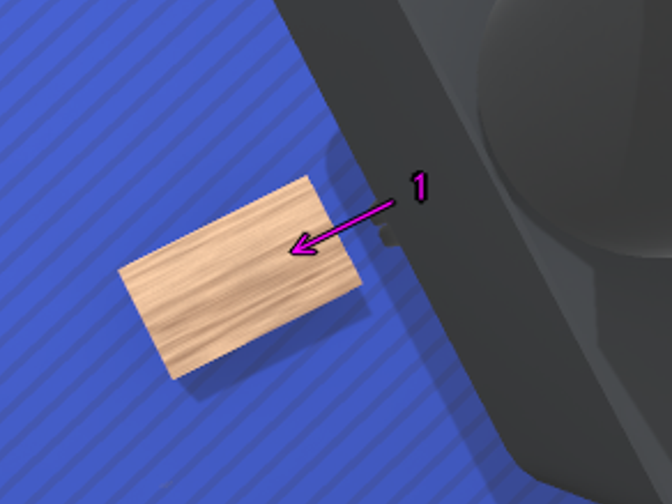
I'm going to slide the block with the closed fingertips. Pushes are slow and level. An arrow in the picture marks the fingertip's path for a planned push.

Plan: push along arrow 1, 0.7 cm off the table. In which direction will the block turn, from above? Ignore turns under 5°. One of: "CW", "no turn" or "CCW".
no turn

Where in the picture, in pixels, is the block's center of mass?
(235, 280)

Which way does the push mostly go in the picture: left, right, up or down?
left
